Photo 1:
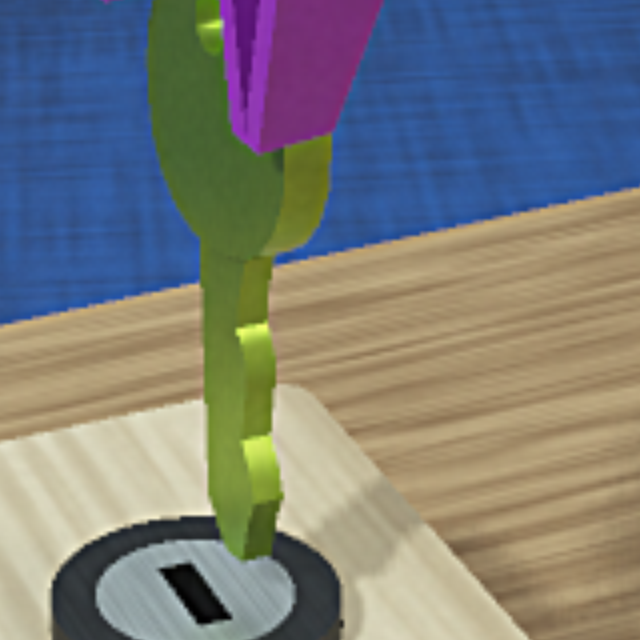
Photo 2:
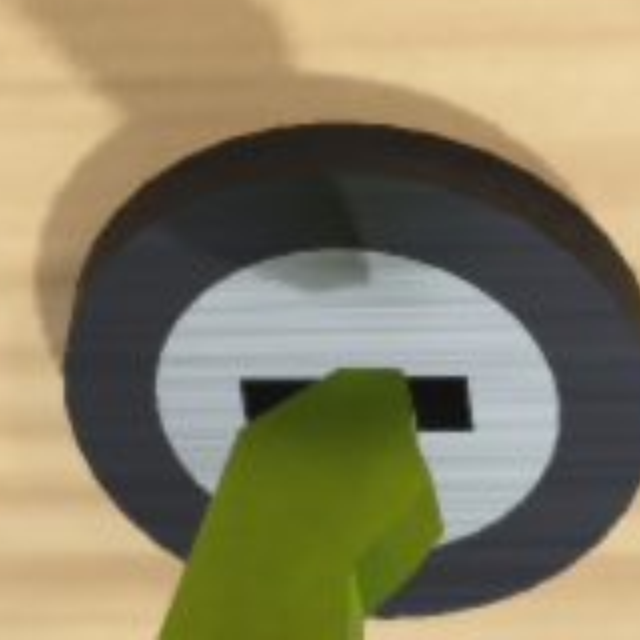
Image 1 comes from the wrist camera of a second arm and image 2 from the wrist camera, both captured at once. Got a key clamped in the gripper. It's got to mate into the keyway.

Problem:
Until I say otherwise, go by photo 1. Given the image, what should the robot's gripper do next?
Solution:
Swing the key's tail end 9 degrees toward the camera, pivoting on its tip. Twist it 5 degrees clockwise, as seen from its tail end. Move the key 3.5 mm left. Then slide it straight in.

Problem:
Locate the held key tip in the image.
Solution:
(248, 553)

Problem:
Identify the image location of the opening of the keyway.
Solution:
(194, 593)

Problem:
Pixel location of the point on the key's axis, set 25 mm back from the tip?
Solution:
(237, 189)

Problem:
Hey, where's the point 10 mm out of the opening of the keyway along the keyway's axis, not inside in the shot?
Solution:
(192, 465)

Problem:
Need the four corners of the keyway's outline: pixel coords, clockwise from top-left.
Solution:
(157, 569), (191, 561), (233, 619), (198, 627)

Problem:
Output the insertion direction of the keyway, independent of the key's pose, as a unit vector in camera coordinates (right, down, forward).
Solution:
[0.10, 0.86, 0.51]

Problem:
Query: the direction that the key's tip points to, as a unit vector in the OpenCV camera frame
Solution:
[0.10, 0.93, 0.36]

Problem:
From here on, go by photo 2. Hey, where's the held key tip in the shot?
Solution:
(377, 394)

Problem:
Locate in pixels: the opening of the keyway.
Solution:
(356, 404)

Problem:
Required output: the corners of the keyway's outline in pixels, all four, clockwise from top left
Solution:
(238, 376), (467, 374), (474, 431), (247, 433)

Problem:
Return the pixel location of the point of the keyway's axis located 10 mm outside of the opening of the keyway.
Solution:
(330, 634)

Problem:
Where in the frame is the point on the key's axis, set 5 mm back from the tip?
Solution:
(339, 503)

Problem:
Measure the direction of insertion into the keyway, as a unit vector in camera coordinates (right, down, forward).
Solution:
[0.13, -0.51, 0.85]

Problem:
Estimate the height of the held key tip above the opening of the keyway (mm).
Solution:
3.2 mm

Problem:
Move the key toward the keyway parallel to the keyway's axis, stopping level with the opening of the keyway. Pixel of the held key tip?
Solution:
(384, 325)

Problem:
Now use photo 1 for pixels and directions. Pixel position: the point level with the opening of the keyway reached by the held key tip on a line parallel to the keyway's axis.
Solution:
(249, 593)
